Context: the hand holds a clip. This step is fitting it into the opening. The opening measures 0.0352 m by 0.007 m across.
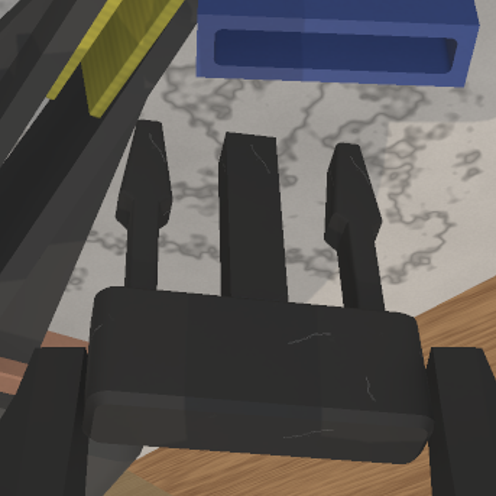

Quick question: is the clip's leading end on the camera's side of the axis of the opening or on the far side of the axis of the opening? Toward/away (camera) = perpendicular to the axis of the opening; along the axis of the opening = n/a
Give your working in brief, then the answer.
Leading end at (246, 148), opening at (334, 51)
Gap along the axis ≈ 15.5 mm
Pushed straight in, it lands at (246, 73)
Its miss has a component of 17.7 px away from the camera
Scale that way ≈ 5.08 px/mm
Offset = 17.7 / 5.08 = 3.5 mm
So: far side

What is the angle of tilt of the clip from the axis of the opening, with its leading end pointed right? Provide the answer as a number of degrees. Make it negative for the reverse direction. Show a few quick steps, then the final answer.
Leading end at (246, 148)
30 mm back along its center line: (255, 322)
If it were straight, that would be at (246, 328)
The difference has a component of 8.8 px right
At about 8.34 px/mm, that's 8.8 / 8.34 = 1.1 mm
Its back end leans asin(1.1 / 30) = 2° that way, so its leading end points left
So: -2

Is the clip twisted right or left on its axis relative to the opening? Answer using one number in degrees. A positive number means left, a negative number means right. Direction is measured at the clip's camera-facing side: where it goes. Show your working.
Across its leading end, its midline runs from (134, 136) to (355, 161)
Matched to the opening, that would run from (133, 147) to (358, 150)
So it's rolled about 8° right
So: -8

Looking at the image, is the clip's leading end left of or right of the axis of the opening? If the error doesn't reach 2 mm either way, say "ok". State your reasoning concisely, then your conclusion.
Leading end at (246, 148), opening at (334, 51)
Gap along the axis ≈ 15.5 mm
Pushed straight in, it lands at (246, 73)
Its miss has a component of 89.3 px left
Scale that way ≈ 6.81 px/mm
Offset = 89.3 / 6.81 = 13.1 mm
So: left

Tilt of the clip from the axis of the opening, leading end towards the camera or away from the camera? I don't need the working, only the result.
away

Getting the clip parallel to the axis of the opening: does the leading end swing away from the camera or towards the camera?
towards

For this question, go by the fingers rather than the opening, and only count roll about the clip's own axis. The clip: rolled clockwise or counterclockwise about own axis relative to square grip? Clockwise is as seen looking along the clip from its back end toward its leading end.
clockwise
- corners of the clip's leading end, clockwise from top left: (137, 118), (361, 144), (349, 177), (131, 153)
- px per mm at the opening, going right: 6.9
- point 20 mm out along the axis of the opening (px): (343, 151)
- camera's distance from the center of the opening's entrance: 16.7 cm
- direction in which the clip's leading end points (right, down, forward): [-0.04, -0.68, 0.73]
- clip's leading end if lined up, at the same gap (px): (341, 127)
